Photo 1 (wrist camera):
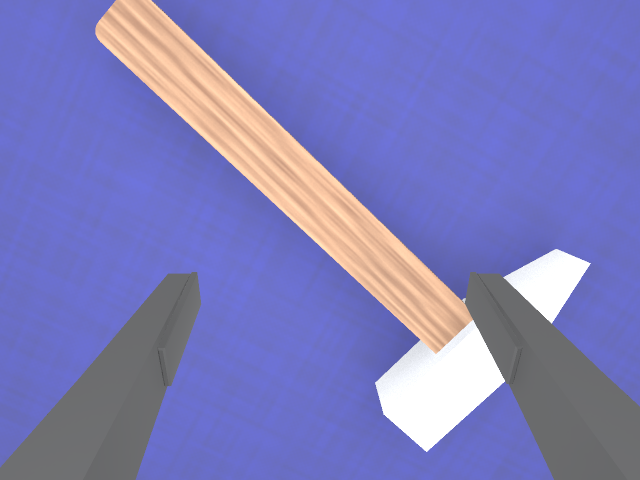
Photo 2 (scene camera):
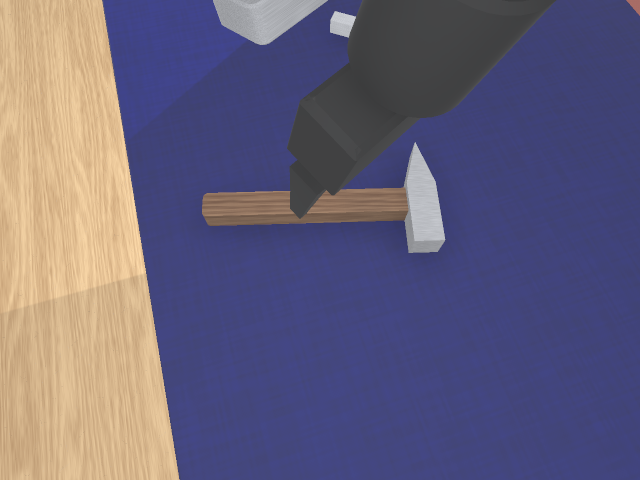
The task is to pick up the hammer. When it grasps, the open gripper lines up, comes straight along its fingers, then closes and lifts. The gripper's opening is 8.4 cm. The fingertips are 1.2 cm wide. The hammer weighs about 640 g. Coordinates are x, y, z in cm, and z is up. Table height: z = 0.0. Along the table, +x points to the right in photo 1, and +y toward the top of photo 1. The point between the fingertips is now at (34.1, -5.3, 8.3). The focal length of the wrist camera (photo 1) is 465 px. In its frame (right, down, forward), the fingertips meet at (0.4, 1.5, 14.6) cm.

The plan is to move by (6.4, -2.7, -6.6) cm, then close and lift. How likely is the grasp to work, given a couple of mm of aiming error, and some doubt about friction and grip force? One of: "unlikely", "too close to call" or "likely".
unlikely

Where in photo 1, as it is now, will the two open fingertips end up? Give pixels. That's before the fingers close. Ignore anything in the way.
(374, 299) and (553, 299)
